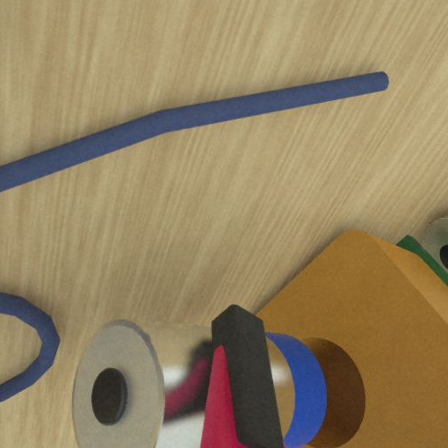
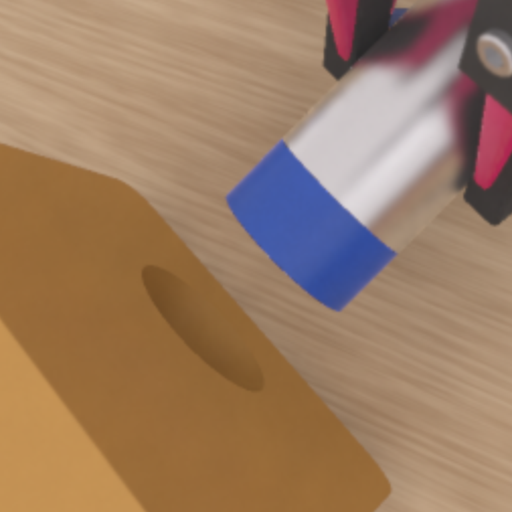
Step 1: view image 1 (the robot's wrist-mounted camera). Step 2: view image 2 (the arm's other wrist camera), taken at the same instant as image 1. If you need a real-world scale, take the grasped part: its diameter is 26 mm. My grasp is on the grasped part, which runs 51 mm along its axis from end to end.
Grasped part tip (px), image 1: (279, 389)
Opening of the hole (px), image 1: (316, 391)
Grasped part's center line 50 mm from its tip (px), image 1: (112, 396)
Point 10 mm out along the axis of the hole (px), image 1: (295, 392)
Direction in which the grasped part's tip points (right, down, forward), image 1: [0.70, 0.26, 0.67]
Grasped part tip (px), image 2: (282, 253)
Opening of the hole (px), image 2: (203, 326)
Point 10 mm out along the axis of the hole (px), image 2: (247, 282)
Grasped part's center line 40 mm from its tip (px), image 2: (458, 74)
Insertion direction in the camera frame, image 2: [-0.70, 0.72, 0.06]
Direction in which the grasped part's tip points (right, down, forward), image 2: [-0.70, 0.72, 0.06]
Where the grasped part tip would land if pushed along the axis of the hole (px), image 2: (207, 329)
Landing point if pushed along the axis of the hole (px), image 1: (316, 387)

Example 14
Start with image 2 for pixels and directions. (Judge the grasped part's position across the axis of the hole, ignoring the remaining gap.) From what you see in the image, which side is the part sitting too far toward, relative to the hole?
The right

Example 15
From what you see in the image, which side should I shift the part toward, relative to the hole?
The left
